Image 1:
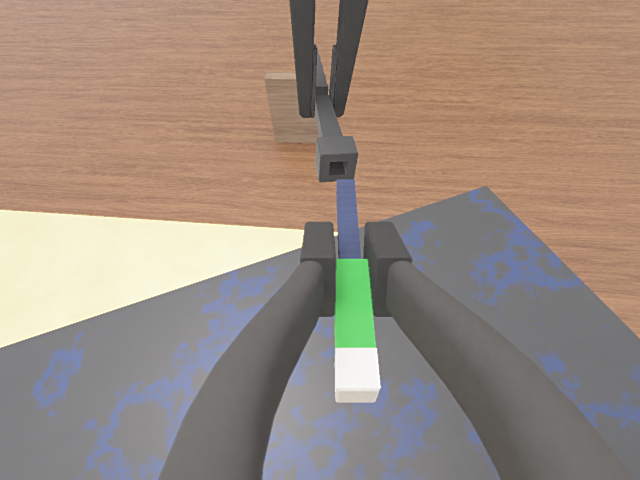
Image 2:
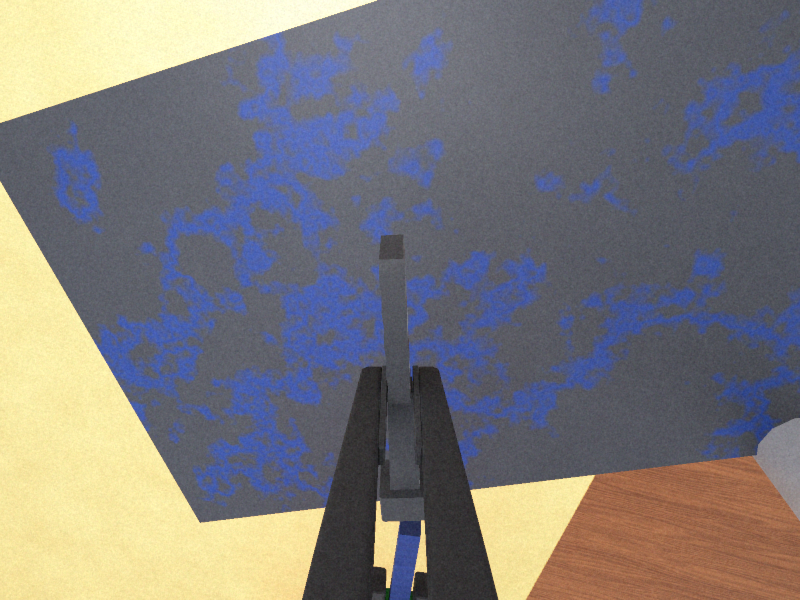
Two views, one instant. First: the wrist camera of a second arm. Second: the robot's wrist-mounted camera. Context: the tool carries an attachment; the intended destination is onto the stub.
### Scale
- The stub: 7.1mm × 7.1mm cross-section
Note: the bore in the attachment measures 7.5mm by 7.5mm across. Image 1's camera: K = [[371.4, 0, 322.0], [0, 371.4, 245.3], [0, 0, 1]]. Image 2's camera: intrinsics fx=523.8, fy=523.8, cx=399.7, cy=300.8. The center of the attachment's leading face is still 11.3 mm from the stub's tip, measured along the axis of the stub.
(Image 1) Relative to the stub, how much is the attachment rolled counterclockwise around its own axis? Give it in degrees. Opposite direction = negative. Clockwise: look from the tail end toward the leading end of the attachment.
3
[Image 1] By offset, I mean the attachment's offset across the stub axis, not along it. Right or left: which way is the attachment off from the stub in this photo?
It's off to the left.
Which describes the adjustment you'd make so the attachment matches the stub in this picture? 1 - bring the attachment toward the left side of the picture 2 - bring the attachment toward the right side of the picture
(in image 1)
2
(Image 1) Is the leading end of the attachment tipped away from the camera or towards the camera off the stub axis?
Away
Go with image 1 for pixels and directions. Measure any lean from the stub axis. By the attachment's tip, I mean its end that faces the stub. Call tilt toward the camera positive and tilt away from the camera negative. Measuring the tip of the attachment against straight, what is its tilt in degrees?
-4°
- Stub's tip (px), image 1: (345, 186)
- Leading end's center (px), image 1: (338, 168)
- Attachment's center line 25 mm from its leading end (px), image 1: (328, 130)
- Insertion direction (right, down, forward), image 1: [0.00, 0.78, -0.62]
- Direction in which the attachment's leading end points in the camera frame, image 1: [0.15, 0.81, -0.57]
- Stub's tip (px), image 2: (410, 526)
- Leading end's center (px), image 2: (406, 501)
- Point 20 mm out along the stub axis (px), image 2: (417, 483)
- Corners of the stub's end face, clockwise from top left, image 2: (400, 516), (421, 519), (420, 536), (399, 534)
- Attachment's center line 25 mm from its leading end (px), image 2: (403, 444)
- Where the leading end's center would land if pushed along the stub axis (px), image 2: (402, 525)
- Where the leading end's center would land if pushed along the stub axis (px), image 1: (338, 186)
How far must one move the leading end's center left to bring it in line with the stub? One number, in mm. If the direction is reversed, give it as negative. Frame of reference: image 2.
-2.6
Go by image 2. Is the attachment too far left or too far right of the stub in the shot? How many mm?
Left, 2.6 mm
